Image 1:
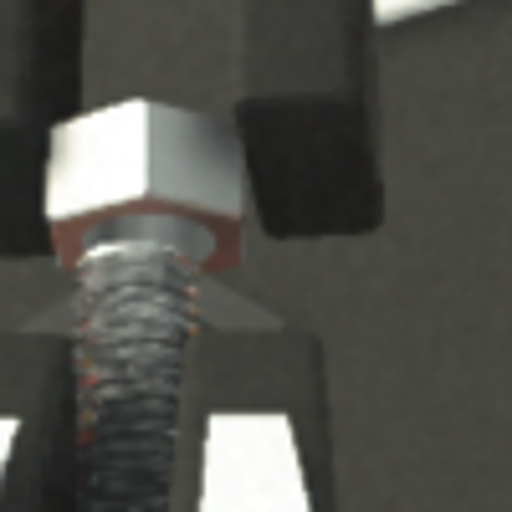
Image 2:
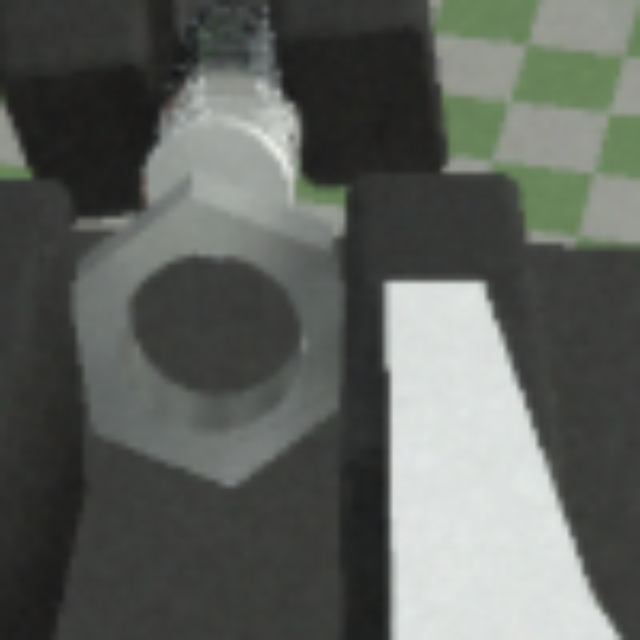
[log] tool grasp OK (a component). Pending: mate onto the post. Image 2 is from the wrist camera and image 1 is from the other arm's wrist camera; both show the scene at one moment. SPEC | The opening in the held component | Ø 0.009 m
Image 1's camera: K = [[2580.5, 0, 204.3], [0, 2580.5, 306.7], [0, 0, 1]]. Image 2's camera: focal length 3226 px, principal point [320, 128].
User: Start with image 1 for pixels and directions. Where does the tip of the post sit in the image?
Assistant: [136, 269]
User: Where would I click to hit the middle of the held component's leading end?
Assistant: [148, 243]
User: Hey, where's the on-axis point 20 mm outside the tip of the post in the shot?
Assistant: [140, 8]
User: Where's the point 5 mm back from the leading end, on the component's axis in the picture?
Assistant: [149, 176]
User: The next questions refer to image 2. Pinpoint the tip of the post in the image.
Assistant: [218, 190]
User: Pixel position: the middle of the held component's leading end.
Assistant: [218, 309]
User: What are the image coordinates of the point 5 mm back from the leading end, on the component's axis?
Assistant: [212, 334]
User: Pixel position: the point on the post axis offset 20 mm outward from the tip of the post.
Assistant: [197, 301]
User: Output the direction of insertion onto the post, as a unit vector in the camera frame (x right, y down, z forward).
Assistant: [0.02, -0.24, 0.97]
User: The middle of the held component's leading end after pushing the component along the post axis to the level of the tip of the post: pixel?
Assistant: [222, 284]
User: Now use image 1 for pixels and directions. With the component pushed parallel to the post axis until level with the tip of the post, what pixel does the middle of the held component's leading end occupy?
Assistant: [148, 304]
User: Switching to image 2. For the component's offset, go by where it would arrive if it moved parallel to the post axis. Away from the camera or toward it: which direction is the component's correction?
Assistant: Toward the camera.
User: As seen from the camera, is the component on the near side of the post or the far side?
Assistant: far
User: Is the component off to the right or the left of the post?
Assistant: It's off to the right.
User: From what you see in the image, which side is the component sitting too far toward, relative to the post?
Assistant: The right
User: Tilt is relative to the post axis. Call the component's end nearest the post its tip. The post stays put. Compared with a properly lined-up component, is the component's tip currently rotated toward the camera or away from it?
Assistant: The tip is rotated 3° away from the camera.
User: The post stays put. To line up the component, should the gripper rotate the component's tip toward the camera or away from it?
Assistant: Rotate the tip 3° toward the camera.
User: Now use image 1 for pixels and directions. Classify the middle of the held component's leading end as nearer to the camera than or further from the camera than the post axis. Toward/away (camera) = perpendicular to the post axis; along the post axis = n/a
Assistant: further
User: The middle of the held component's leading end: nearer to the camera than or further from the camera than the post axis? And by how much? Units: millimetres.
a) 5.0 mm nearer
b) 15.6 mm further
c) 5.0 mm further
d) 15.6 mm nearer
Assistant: c
